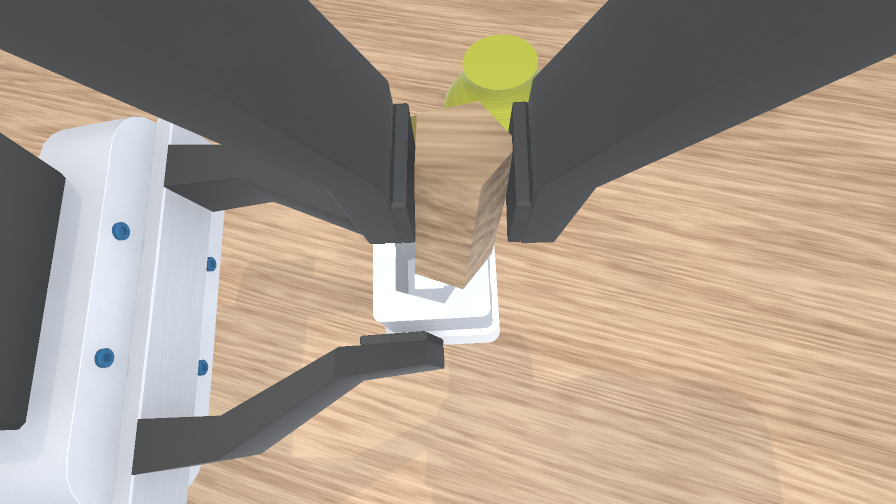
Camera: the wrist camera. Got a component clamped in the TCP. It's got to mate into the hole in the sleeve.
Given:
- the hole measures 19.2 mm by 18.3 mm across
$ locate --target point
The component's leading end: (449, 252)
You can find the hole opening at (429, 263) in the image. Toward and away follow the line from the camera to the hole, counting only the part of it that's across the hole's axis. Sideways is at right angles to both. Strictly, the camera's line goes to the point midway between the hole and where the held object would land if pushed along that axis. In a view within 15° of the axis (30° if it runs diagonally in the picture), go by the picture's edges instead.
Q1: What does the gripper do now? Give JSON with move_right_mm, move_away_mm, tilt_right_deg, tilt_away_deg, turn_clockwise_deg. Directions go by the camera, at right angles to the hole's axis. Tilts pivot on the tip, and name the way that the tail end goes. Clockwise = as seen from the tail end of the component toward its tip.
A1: {"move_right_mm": -5.0, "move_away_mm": 4.3, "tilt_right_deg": -13, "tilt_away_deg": -8, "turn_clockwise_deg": -2}
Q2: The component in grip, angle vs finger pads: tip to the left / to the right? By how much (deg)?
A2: left, 4°
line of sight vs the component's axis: 28°
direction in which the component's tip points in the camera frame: [-0.05, 0.47, 0.88]
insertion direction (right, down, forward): [0.11, 0.27, 0.96]
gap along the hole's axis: 15.6 mm
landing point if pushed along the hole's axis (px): (456, 270)
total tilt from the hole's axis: 15°
